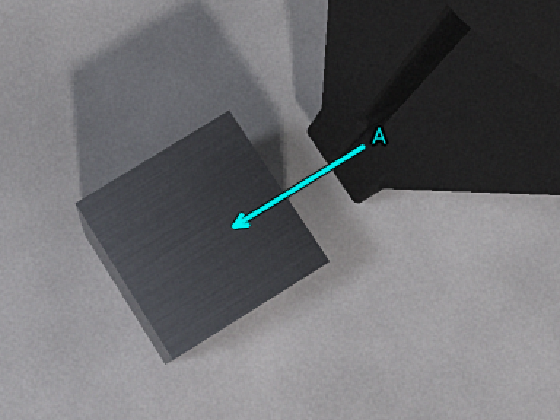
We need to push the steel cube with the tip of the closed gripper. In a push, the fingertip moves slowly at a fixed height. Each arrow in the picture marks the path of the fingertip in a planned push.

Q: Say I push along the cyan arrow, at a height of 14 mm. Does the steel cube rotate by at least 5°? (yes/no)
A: no
